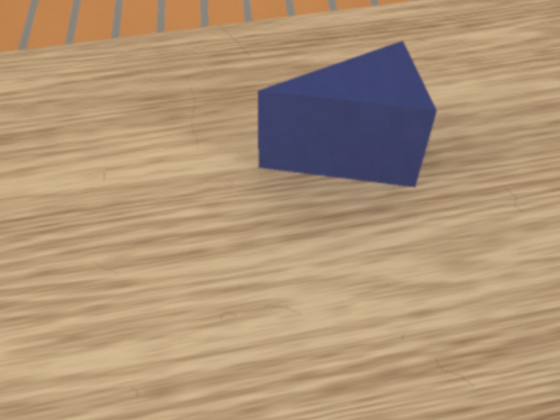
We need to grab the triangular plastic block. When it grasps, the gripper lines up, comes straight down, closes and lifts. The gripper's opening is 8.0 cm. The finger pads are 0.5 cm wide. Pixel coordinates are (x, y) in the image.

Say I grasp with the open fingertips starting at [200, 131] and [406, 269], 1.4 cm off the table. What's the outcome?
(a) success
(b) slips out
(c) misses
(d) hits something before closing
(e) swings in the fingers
c
